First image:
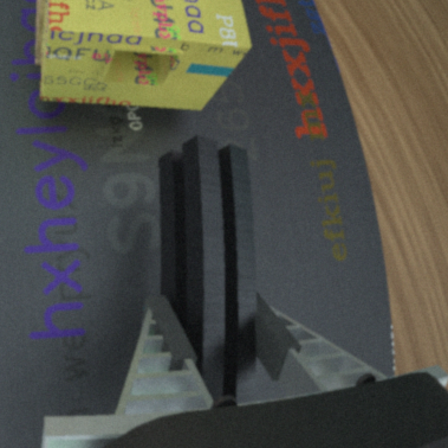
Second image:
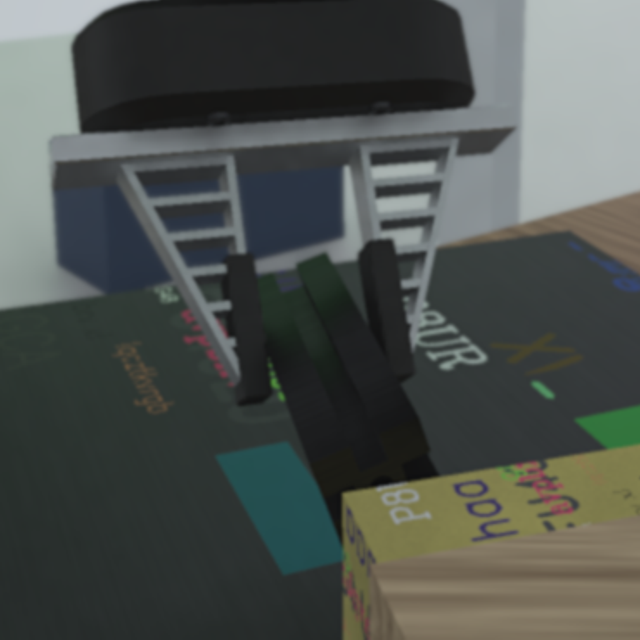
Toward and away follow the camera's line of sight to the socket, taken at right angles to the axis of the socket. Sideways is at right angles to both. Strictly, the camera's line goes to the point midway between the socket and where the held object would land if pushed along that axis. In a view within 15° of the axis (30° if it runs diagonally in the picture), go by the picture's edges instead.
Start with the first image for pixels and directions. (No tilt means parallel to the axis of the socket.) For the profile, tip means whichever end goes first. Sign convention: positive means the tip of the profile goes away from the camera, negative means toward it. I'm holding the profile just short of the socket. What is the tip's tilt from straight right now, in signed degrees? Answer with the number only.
3
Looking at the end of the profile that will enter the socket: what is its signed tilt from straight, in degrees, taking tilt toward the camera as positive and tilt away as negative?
-3°
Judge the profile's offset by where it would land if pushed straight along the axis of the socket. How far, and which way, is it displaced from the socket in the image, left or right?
17.4 mm right
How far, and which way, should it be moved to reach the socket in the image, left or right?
17.4 mm left
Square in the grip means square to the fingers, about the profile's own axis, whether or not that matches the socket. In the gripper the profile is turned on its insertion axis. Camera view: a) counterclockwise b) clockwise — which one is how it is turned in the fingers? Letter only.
b
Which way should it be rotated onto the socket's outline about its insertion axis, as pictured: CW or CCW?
CCW
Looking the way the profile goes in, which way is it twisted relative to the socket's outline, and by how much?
Clockwise, 18°
